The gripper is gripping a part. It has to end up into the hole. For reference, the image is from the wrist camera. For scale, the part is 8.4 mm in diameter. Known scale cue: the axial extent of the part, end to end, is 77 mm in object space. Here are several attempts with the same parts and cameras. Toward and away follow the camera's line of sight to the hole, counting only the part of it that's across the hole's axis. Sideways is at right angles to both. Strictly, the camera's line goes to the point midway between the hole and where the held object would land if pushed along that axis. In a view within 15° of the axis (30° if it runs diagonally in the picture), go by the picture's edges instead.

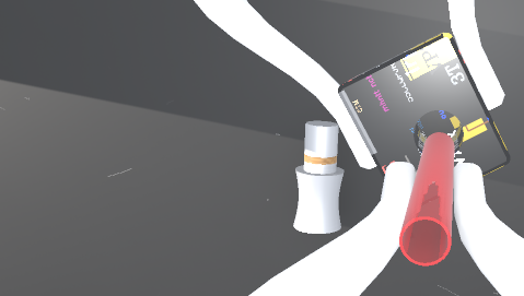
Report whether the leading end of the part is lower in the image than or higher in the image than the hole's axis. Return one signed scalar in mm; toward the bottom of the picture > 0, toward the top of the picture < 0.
2.9
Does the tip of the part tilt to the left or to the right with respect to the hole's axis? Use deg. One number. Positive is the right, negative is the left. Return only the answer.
1.9
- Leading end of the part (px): (439, 147)

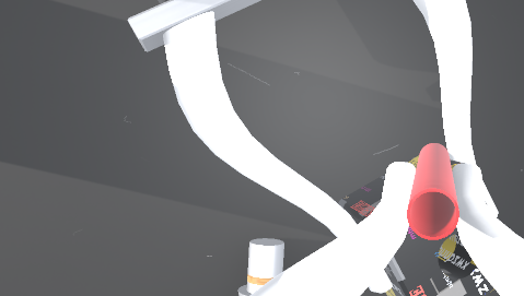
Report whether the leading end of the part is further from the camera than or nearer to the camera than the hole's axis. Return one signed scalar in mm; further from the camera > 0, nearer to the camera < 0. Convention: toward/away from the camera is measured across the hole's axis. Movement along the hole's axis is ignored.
-22.9
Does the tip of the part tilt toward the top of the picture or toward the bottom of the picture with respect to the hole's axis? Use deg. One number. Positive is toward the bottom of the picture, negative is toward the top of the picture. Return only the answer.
-10.0
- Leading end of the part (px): (434, 157)

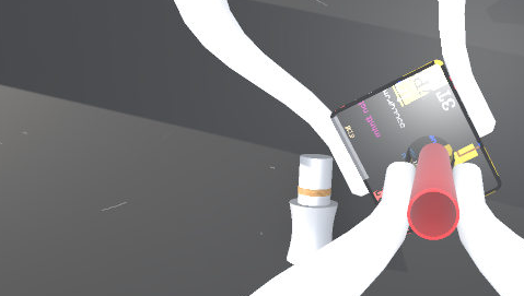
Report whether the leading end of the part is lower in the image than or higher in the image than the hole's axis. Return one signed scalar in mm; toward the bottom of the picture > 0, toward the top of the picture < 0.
-1.1
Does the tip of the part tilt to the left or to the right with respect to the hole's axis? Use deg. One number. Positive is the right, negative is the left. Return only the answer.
0.0
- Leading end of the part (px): (434, 157)

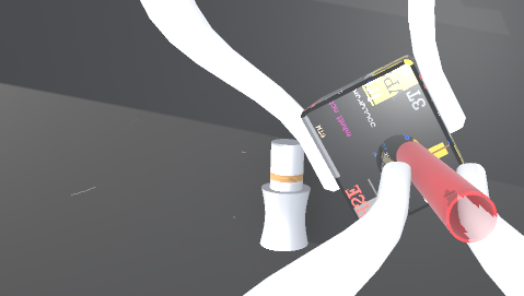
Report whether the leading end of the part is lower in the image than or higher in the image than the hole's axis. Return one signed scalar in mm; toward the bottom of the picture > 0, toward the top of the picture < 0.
-1.9
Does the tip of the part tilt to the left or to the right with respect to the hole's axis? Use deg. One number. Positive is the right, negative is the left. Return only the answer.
-7.0
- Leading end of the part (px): (411, 156)

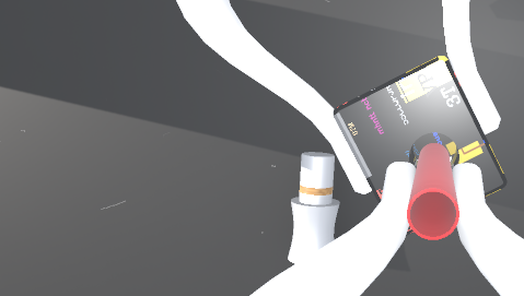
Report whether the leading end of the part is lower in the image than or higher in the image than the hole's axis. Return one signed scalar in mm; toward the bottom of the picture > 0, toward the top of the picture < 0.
0.0
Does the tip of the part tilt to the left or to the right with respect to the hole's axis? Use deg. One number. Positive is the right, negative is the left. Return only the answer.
0.0
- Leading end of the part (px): (434, 157)

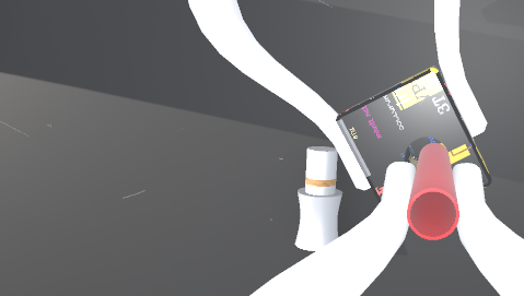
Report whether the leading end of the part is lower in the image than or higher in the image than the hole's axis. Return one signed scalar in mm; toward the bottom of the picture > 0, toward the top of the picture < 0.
-3.8
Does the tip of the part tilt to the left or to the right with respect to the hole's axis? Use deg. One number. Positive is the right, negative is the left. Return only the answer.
-0.2
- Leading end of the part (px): (434, 157)

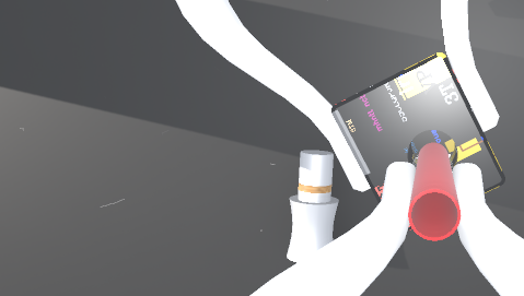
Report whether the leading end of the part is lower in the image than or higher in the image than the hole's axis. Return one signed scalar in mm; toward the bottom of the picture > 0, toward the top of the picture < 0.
0.7
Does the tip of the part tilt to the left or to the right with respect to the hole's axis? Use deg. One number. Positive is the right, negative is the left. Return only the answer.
-0.3
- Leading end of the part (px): (433, 157)

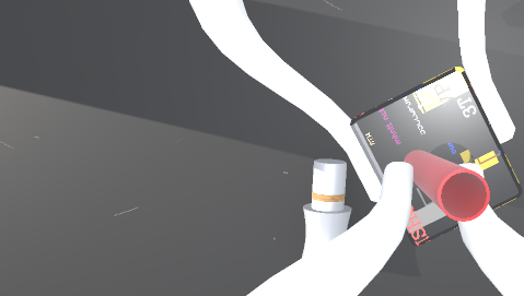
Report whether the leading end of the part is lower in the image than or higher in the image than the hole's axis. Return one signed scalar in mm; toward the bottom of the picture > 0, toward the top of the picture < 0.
-1.0
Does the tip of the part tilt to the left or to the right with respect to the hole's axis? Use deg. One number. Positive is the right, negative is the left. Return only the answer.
-6.9
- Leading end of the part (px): (418, 165)
